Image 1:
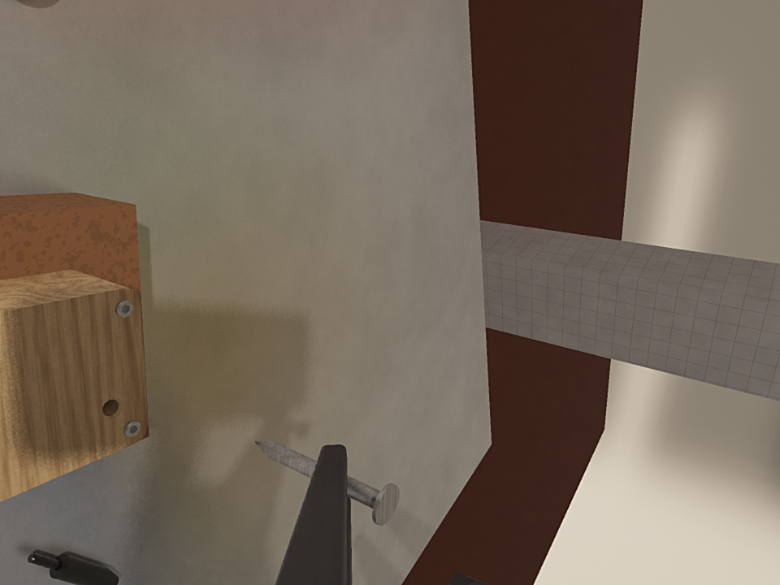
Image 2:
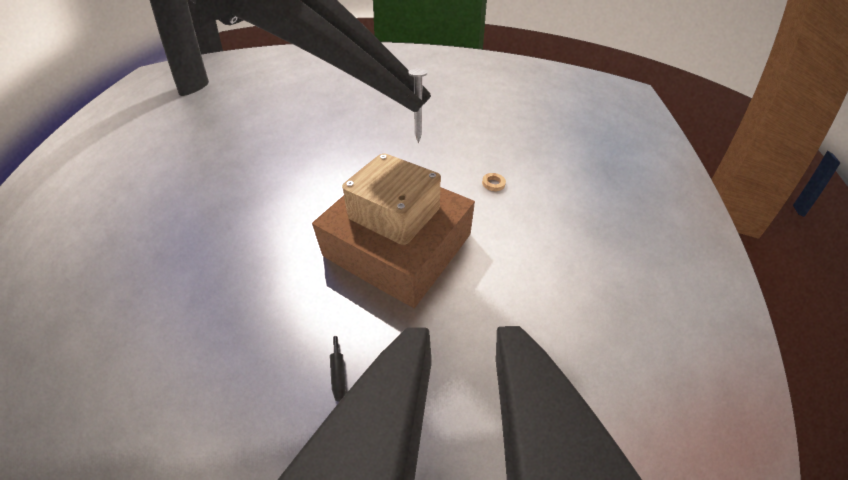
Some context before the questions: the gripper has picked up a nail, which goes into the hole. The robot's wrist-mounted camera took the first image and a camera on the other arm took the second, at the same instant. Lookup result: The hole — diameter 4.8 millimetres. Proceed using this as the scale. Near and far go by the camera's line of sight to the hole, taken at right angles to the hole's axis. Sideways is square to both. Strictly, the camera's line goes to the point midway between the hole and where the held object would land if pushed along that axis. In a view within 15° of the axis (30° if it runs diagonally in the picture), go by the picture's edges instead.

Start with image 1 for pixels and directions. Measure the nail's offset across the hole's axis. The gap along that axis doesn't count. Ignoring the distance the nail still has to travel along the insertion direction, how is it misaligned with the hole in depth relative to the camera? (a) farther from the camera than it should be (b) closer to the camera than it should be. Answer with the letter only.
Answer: a
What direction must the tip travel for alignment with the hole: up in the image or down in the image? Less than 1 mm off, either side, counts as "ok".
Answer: down
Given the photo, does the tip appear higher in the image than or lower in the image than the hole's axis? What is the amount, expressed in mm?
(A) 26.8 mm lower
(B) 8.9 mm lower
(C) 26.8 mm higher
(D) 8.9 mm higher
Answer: D
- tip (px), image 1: (255, 441)
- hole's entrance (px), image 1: (112, 408)
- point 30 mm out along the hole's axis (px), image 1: (180, 445)
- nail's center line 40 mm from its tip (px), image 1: (383, 503)
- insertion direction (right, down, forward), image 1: [-0.82, -0.20, 0.53]
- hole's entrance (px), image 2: (402, 196)
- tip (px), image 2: (418, 142)
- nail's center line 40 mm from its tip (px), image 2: (418, 73)
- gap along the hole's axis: 43.8 mm
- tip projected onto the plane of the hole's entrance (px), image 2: (419, 203)
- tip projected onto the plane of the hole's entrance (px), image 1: (152, 391)
